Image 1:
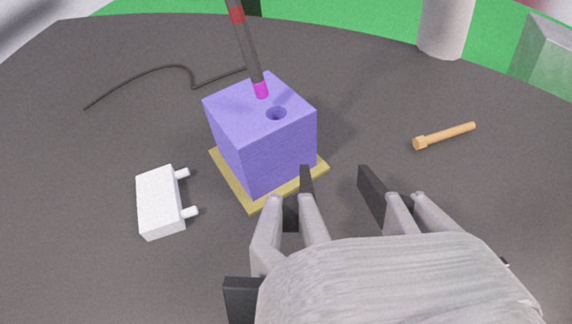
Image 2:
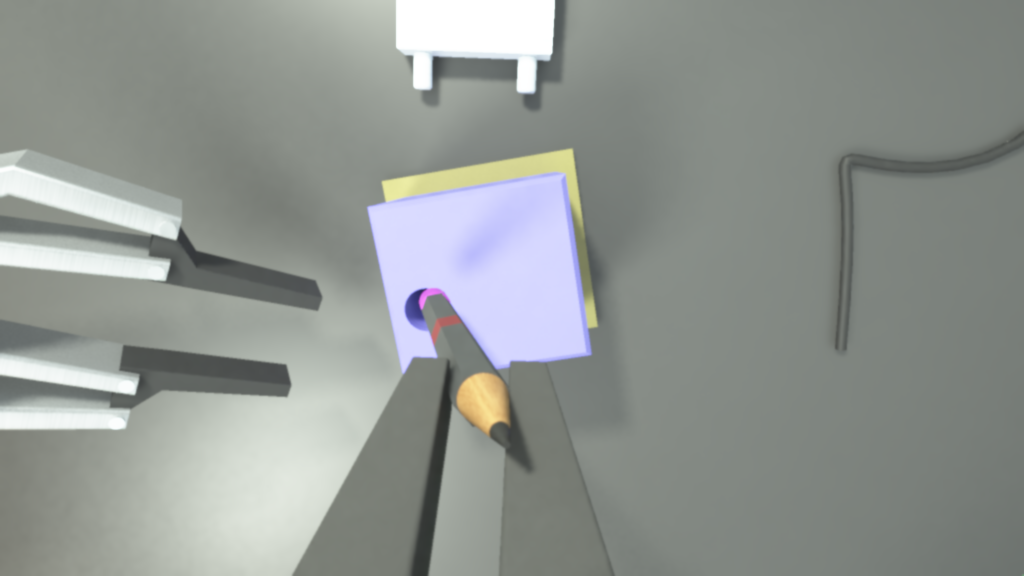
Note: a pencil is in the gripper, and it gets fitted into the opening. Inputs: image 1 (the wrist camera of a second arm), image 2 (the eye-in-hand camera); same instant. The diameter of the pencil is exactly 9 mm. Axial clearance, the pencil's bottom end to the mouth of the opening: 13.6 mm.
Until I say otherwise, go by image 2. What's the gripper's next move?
Swing the pencil's back end 13° left and 5° down in the image, pivoting on its leading end. Shift the pencil 5 mm left and 6 mm down in the image. Then guide it straight in.
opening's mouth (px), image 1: [276, 112]
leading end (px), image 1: [263, 96]
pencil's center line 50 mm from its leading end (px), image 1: [240, 27]
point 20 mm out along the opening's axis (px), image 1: [273, 90]
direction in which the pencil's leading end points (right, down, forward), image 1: [0.24, 0.74, 0.63]
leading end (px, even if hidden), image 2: [433, 301]
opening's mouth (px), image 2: [426, 309]
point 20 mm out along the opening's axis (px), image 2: [416, 325]
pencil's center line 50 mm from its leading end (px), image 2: [448, 330]
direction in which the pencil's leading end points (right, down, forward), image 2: [-0.19, -0.12, 0.97]
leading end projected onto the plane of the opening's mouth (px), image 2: [439, 292]
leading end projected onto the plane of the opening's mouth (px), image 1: [265, 111]
